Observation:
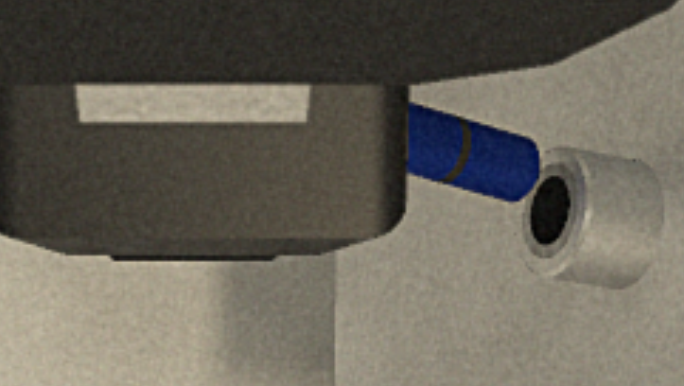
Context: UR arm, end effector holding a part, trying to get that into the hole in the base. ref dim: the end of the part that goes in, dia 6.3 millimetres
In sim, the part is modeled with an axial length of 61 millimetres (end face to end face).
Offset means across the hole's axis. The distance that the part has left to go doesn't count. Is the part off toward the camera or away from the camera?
away from the camera

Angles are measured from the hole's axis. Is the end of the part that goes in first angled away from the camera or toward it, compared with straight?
away

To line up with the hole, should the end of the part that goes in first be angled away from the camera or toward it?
toward

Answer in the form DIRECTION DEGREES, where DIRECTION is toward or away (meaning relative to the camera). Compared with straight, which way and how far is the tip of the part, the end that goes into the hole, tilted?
away 5

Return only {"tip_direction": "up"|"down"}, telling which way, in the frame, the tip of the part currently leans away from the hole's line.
{"tip_direction": "down"}

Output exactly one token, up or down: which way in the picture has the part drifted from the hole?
up

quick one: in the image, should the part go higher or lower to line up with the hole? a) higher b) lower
b

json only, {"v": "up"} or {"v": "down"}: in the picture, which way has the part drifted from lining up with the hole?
{"v": "up"}
